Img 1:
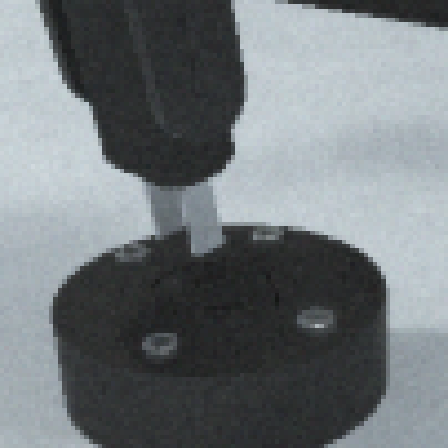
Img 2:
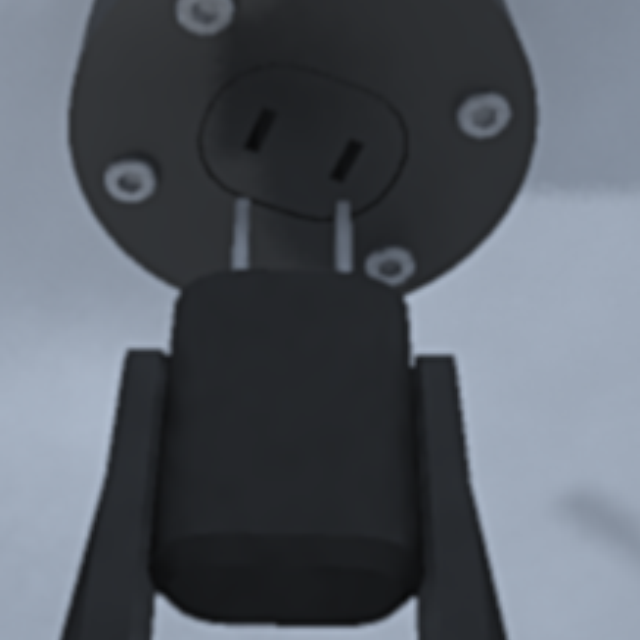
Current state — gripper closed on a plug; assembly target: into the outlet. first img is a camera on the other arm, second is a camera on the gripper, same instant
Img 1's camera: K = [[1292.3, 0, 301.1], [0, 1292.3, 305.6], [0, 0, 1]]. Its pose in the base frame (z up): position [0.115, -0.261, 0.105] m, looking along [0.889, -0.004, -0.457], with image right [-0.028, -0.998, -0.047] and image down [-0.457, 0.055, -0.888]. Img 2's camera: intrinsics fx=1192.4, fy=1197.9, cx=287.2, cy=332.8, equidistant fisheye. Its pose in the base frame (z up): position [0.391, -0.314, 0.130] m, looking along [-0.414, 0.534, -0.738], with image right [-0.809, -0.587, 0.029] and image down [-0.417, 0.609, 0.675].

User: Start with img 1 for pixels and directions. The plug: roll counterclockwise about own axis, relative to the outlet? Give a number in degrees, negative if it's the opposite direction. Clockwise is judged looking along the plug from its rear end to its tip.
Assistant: 23

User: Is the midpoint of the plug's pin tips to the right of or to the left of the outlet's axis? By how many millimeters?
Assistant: Left, 3.9 mm

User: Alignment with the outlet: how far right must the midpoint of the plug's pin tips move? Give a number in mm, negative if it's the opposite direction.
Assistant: 3.9

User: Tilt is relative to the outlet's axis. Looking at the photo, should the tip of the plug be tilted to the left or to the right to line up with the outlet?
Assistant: To the left.

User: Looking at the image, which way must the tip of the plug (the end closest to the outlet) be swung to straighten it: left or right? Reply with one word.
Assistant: left

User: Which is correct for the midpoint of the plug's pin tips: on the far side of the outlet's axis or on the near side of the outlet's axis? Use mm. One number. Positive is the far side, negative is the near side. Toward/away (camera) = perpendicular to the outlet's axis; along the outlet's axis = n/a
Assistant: -0.2

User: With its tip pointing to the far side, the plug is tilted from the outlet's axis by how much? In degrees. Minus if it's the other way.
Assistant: 2
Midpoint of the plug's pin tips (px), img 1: [190, 241]
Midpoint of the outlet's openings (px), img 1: [215, 293]
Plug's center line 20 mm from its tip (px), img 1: [166, 142]
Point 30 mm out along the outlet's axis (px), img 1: [202, 143]
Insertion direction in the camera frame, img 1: [0.05, 0.89, 0.46]
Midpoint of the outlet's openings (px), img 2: [303, 145]
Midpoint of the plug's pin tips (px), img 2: [293, 216]
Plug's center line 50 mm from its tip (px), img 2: [286, 561]
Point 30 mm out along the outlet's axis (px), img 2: [314, 291]
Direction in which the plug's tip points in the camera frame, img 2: [0.02, -0.76, 0.65]
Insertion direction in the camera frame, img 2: [-0.03, -0.67, 0.74]
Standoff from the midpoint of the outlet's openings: 11.2 mm
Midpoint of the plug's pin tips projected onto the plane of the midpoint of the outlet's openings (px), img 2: [290, 167]
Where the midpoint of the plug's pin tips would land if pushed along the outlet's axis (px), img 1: [195, 295]

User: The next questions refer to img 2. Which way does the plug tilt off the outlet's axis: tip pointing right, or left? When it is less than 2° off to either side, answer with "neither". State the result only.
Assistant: Right

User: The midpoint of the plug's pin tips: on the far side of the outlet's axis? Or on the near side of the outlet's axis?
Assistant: Far side
